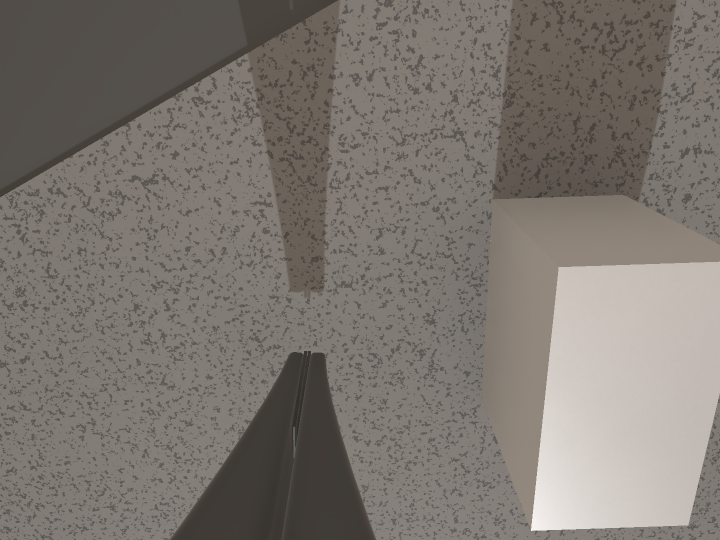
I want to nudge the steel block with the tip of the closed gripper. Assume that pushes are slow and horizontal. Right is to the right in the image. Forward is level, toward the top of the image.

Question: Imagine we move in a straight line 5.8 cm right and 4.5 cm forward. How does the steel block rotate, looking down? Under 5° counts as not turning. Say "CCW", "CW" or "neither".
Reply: CW

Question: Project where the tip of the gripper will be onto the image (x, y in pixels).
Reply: [556, 209]

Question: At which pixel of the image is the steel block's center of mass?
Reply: [581, 347]
